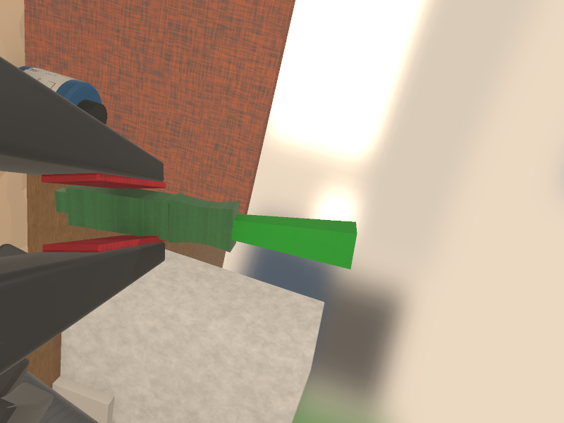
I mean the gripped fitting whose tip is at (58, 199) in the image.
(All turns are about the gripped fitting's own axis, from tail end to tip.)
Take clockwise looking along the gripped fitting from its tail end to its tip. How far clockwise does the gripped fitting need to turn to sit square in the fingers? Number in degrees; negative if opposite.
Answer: +18
